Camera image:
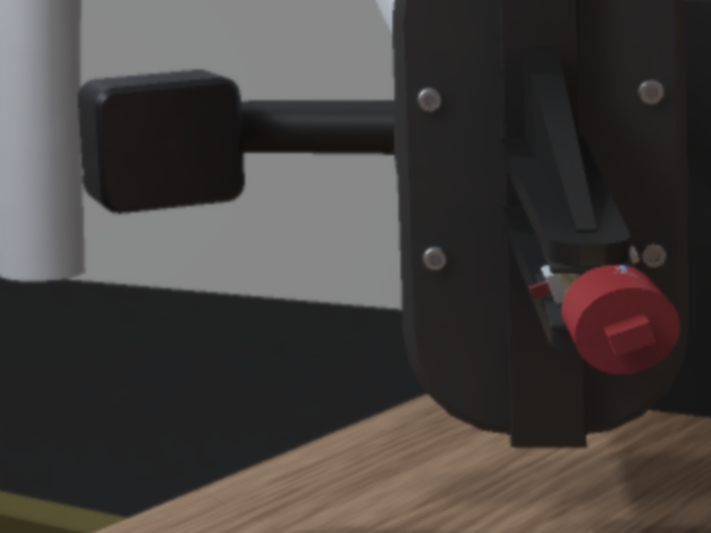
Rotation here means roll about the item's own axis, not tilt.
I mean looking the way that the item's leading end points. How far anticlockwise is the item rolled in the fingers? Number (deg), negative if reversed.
-20

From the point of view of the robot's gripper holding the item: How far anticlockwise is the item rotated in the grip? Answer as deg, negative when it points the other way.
-20

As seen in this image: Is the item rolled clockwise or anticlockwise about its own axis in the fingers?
Anticlockwise

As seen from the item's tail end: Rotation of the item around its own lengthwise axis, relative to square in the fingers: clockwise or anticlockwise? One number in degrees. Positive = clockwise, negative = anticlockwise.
20
